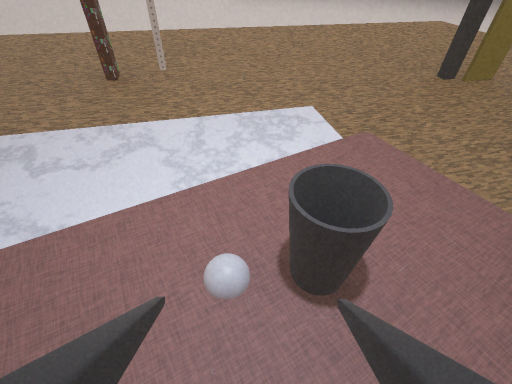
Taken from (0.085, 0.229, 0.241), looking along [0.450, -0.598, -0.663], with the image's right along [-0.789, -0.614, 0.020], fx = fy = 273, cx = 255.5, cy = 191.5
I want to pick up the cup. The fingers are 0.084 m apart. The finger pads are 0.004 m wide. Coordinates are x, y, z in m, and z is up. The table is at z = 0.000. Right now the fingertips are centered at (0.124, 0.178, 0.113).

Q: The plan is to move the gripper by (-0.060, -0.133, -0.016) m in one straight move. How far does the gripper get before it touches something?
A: About 0.111 m

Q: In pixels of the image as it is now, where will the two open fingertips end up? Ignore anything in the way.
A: (374, 222) and (490, 224)

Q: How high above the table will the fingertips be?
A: 0.097 m
